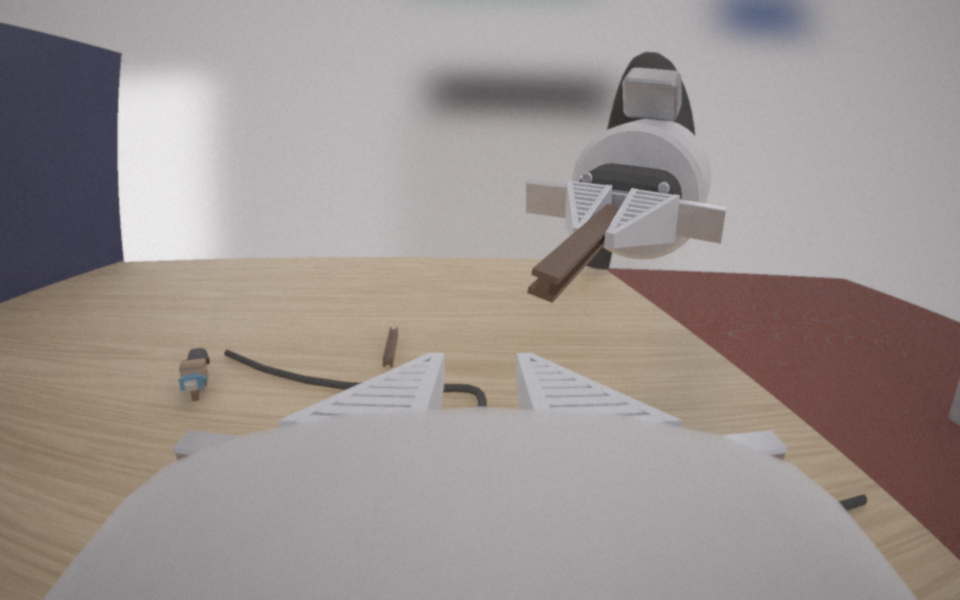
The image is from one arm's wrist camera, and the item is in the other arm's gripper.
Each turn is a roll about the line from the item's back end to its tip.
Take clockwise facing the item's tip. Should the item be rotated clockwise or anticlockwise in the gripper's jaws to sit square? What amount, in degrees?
Anticlockwise, 11 degrees
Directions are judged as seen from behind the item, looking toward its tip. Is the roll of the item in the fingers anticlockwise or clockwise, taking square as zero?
Anticlockwise
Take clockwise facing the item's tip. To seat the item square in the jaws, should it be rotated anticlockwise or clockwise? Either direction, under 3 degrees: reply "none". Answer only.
Anticlockwise
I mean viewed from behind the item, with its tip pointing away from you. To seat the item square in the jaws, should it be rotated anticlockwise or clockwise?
Clockwise
